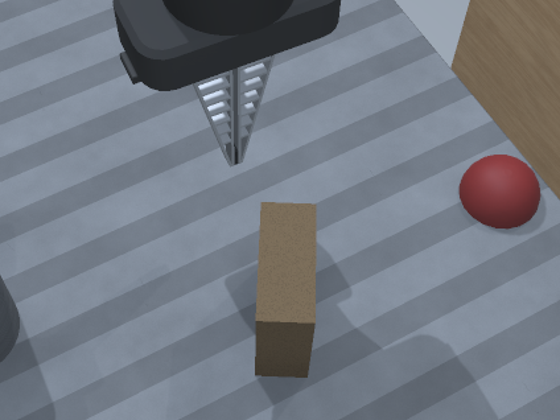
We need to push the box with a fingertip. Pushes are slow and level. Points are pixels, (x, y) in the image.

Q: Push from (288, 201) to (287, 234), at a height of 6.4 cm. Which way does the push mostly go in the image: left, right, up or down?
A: down

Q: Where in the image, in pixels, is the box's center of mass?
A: (284, 292)

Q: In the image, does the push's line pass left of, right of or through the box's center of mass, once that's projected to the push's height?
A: Through it

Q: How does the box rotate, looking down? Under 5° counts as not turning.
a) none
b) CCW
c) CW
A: a
